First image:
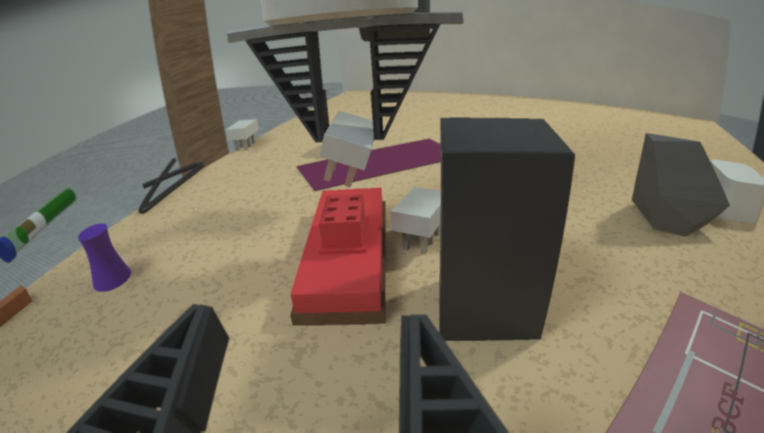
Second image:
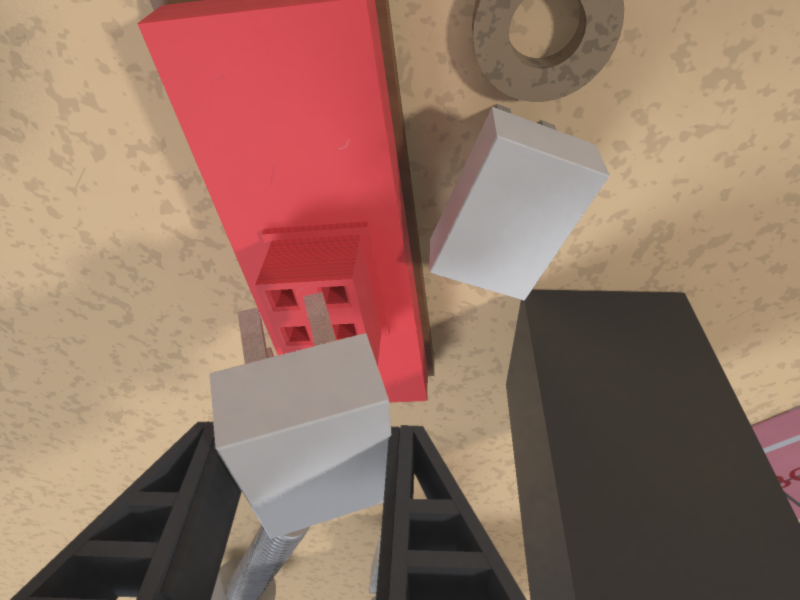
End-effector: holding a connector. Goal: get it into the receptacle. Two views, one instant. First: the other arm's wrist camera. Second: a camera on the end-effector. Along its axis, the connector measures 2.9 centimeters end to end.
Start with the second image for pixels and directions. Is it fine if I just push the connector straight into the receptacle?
Not yet. Swing the connector's tail end 21° left, pivoting on its leading end. Roll it 5° counterclockwise, as seen from its tail end. Shift the connector 5.2 mm right and 12.7 mm to the far side. Then slide it straight in.
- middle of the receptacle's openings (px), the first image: (342, 207)
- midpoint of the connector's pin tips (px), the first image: (341, 172)
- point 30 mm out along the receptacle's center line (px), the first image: (336, 158)
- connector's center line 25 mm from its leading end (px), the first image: (352, 134)
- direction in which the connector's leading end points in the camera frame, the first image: [-0.27, 0.78, 0.57]
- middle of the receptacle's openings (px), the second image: (320, 335)
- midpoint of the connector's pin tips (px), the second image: (293, 346)
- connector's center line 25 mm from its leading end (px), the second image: (317, 456)
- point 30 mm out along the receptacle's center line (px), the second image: (296, 443)
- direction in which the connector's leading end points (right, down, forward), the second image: [-0.31, -0.71, 0.64]
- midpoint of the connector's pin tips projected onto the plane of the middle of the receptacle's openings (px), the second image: (307, 293)
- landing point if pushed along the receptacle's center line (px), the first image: (344, 197)

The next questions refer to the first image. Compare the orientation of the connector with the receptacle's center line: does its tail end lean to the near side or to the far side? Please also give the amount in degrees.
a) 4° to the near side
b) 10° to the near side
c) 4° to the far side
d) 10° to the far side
b

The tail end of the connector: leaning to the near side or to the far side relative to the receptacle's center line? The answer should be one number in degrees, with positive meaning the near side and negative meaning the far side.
10
